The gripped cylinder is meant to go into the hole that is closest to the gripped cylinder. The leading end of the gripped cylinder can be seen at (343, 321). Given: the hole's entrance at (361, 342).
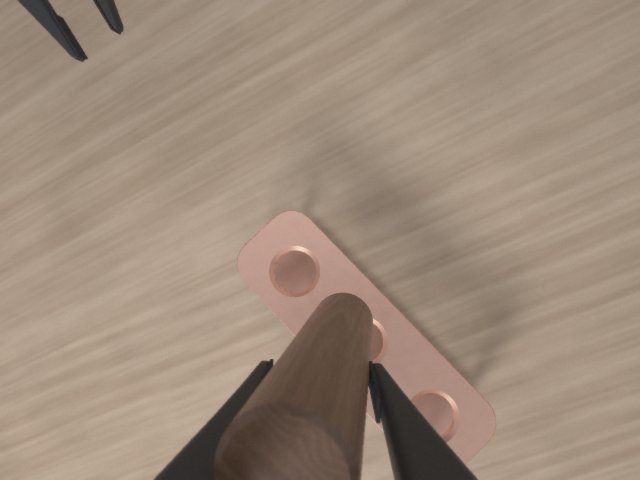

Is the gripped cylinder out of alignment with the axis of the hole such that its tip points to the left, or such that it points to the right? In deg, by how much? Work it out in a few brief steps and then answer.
Tip at (343, 321)
50 mm back along its center line: (327, 364)
If it were straight, that would be at (344, 332)
The difference has a component of 16.9 px to the left
At about 3.92 px/mm, that's 16.9 / 3.92 = 4.3 mm
Its back end leans asin(4.3 / 50) = 5° that way, so its tip points to the right
=> right, 5°

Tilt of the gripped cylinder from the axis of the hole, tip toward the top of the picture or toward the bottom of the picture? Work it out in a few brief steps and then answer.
Tip at (343, 321)
50 mm back along its center line: (327, 364)
If it were straight, that would be at (344, 332)
The difference has a component of 32.2 px toward the bottom of the picture
At about 4.0 px/mm, that's 32.2 / 4.0 = 8.0 mm
Its back end leans asin(8.0 / 50) = 9° that way, so its tip points toward the top of the picture
=> up

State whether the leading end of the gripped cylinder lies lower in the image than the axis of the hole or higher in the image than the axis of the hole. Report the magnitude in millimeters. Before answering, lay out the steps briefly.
Tip at (343, 321), hole at (361, 342)
Gap along the axis ≈ 63.5 mm
Pushed straight in, it lands at (342, 314)
Its miss has a component of 28.1 px toward the top of the picture
Scale that way ≈ 2.04 px/mm
Offset = 28.1 / 2.04 = 13.8 mm
=> higher, 13.8 mm

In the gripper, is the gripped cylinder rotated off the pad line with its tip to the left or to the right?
right

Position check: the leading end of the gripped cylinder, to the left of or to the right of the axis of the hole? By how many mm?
left, 9.3 mm

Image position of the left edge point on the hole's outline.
(339, 342)

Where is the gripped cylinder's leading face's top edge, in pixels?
(342, 295)

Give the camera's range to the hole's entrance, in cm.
23.5 cm

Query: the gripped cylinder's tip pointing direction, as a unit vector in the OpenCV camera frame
[0.14, -0.05, 0.99]
